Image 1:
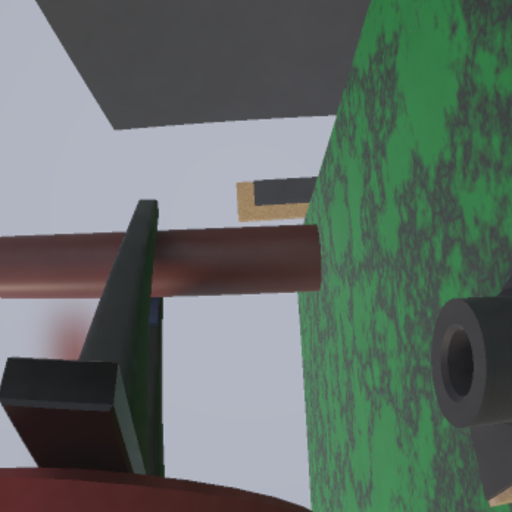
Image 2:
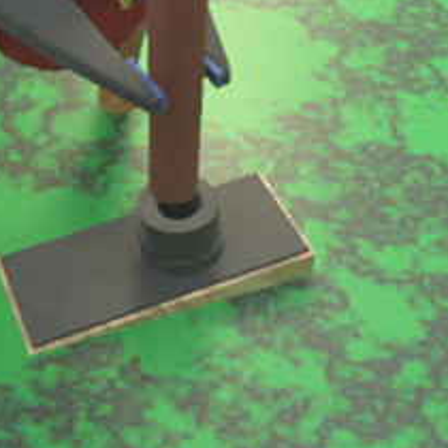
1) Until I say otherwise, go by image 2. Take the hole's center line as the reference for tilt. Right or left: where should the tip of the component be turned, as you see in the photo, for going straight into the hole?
right

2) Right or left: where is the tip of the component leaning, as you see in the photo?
left

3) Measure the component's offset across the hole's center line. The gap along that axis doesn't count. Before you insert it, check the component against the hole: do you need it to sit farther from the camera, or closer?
Farther

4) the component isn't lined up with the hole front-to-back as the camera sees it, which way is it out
forward, toward the camera
